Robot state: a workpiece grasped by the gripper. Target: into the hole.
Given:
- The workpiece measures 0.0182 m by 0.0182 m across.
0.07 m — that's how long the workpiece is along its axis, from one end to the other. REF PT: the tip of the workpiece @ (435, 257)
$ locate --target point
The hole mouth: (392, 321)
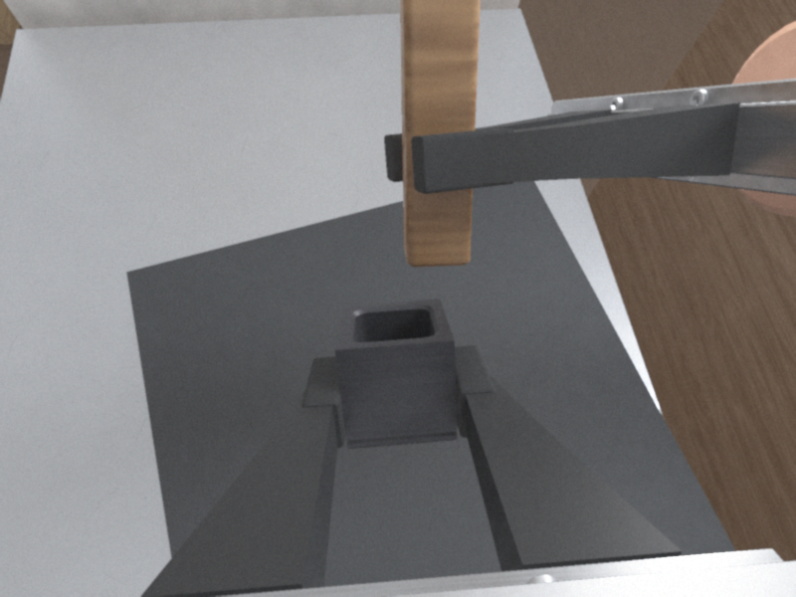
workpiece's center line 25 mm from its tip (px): (436, 172)
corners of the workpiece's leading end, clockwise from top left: (407, 249), (457, 248), (466, 265), (411, 267)
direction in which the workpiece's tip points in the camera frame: [0.02, 0.91, 0.41]
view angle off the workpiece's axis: 71°
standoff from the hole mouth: 10 mm
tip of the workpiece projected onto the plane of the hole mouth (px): (436, 288)
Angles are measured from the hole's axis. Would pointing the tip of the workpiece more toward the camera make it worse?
No
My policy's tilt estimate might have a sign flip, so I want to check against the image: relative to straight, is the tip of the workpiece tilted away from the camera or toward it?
The tip is tilted away from the camera.
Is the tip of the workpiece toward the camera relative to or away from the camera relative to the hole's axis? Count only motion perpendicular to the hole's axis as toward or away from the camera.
away
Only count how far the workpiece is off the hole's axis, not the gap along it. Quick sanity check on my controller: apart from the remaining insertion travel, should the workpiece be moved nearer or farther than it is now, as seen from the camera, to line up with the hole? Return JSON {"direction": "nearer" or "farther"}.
{"direction": "nearer"}
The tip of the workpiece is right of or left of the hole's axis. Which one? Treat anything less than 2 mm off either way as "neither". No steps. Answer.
right
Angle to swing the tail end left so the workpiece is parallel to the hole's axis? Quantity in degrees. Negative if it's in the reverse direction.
3
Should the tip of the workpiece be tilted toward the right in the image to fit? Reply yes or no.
yes
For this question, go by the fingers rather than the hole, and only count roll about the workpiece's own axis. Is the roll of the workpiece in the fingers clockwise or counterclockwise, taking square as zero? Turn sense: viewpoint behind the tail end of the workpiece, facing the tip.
clockwise
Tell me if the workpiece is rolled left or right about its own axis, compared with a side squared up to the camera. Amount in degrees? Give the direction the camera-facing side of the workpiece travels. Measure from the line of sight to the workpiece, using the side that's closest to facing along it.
7° right
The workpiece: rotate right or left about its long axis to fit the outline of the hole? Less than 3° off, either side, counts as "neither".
neither
